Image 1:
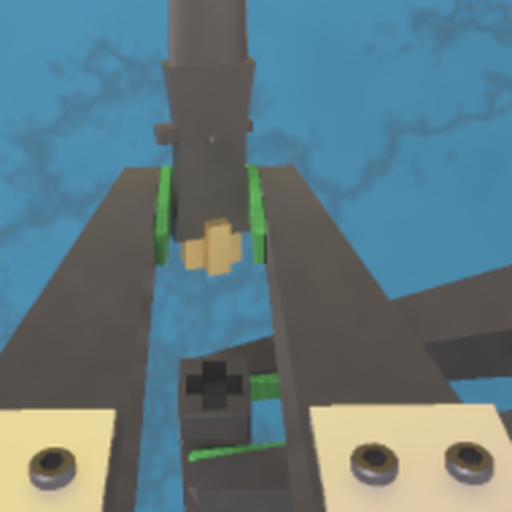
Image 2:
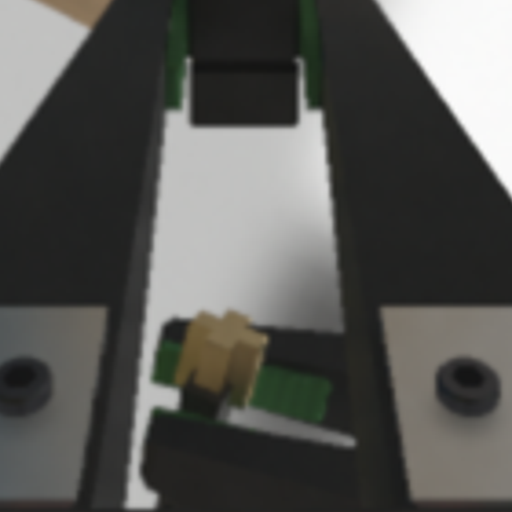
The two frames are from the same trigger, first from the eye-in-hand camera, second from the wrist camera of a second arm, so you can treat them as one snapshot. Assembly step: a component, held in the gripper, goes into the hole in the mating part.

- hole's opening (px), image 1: (214, 384)
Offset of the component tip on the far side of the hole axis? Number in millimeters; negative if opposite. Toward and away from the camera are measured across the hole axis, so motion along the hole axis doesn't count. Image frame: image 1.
1.9
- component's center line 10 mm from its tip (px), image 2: (210, 397)
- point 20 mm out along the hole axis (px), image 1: (212, 309)
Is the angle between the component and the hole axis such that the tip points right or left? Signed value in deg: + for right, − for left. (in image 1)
-1
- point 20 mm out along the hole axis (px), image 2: (244, 258)
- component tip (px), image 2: (229, 328)
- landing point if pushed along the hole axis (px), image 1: (214, 376)
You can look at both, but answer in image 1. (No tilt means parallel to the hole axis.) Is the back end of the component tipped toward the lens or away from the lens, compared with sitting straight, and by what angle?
Away from the lens, 15°
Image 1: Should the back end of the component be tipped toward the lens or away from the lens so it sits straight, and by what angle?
Toward the lens, 15°
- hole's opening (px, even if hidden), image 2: (244, 108)
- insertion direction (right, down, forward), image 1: [0.02, 0.83, 0.56]
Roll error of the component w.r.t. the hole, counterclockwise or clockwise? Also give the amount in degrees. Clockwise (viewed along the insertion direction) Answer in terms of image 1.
counterclockwise, 17 degrees
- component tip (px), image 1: (211, 260)
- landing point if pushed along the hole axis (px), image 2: (229, 108)
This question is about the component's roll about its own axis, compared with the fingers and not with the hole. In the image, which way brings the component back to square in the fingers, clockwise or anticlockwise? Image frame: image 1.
clockwise
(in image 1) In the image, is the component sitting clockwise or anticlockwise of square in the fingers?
anticlockwise
